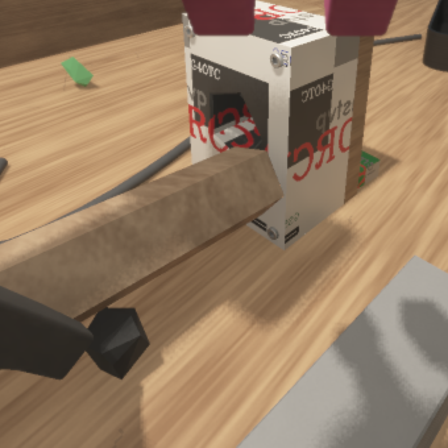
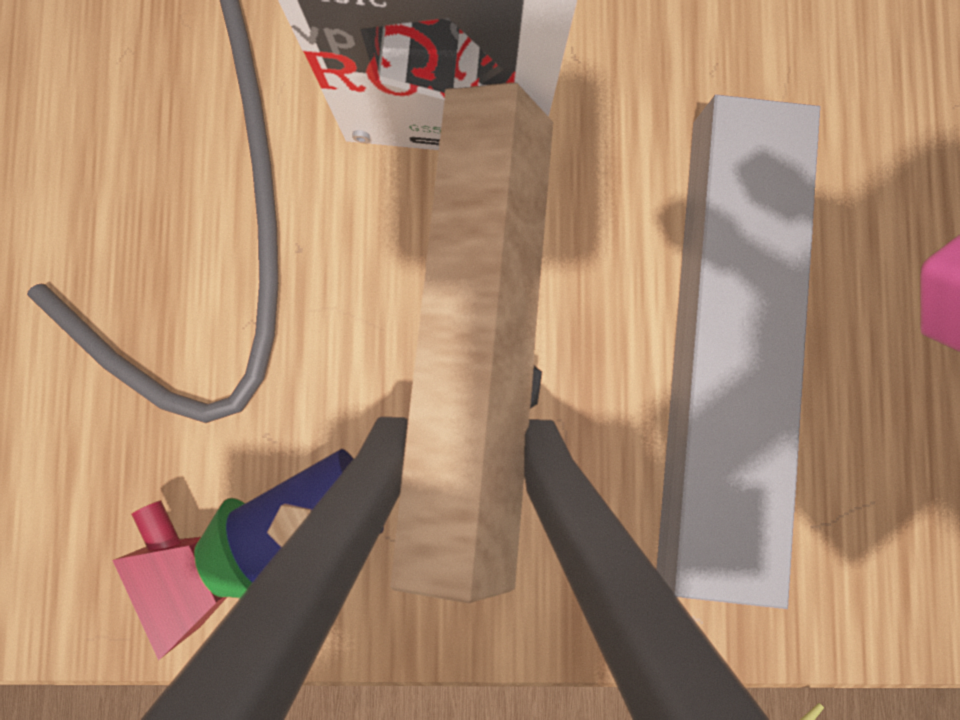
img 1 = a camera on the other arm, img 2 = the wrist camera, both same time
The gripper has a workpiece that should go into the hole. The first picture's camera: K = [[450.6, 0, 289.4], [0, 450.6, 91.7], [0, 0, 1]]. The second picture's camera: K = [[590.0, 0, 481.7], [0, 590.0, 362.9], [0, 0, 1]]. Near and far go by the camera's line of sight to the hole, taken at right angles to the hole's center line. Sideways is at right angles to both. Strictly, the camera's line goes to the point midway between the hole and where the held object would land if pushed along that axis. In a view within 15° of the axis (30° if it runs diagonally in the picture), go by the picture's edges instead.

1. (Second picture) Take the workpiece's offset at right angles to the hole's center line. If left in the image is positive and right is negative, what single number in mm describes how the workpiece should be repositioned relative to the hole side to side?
+16.4 mm
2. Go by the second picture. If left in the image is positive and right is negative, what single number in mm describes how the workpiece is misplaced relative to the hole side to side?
-16.4 mm
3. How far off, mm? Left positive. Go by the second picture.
-16.4 mm
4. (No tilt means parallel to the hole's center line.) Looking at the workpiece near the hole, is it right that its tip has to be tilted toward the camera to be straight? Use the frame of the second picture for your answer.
Yes
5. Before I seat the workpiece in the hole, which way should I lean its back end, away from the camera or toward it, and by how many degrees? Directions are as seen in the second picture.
Away from the camera, by 3.5 degrees.
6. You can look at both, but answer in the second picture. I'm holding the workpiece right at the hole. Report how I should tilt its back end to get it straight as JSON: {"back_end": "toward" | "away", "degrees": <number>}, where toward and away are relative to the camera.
{"back_end": "away", "degrees": 3.5}
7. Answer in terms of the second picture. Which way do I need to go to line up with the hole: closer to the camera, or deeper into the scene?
Closer to the camera.
